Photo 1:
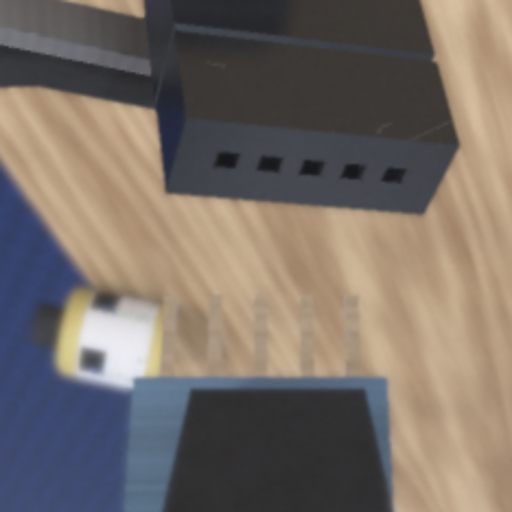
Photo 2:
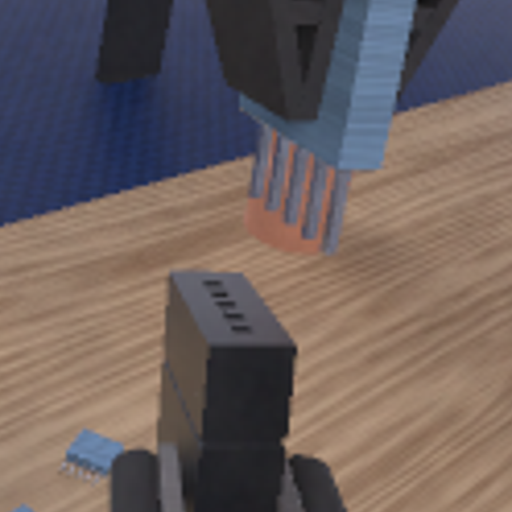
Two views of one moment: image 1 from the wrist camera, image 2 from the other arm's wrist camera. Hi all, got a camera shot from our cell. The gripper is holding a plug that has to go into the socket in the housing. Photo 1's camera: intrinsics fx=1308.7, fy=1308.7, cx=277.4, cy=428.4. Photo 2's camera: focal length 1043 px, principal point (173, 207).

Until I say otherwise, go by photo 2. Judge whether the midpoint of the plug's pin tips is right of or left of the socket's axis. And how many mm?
Right, 5 mm
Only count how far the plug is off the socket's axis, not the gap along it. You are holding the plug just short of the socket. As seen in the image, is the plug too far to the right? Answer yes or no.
Yes
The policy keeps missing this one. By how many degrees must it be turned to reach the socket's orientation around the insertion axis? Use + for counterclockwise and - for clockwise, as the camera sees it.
-15.1°
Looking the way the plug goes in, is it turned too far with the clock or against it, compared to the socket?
Against it
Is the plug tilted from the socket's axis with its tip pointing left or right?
Left
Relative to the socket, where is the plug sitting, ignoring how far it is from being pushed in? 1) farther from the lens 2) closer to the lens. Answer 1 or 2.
2
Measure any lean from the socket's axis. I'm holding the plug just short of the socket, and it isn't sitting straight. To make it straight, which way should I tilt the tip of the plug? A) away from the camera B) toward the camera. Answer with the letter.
B
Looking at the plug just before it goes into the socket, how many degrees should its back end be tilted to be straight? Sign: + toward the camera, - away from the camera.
-6.4°
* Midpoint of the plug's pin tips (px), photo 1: (261, 298)
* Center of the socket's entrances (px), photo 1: (312, 170)
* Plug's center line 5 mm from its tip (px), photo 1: (260, 351)
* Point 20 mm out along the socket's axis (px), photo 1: (352, 376)
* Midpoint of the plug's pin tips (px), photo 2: (289, 223)
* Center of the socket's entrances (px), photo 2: (227, 304)
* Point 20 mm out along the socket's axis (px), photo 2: (243, 109)
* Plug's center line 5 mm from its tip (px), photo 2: (298, 174)
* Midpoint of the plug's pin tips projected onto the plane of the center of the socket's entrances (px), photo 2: (279, 320)
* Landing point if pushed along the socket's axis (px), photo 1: (246, 202)
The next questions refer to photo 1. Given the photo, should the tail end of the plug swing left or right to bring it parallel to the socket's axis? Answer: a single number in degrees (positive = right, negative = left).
7.5
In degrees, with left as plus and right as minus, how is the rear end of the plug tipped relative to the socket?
+7.5°
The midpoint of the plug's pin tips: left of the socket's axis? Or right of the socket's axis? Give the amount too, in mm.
Left, 6 mm
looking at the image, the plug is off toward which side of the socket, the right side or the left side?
the left side
